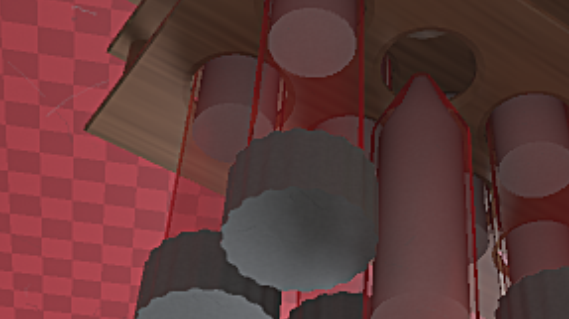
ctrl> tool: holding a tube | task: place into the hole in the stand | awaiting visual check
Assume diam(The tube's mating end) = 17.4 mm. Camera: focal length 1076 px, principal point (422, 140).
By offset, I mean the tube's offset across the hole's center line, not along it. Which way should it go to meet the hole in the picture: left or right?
Right

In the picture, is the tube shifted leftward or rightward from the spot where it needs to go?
It's shifted leftward.

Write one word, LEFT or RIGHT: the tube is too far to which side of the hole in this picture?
LEFT

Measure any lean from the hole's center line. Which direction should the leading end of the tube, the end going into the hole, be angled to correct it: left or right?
left

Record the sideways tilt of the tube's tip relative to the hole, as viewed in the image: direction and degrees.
Right, 2.1°
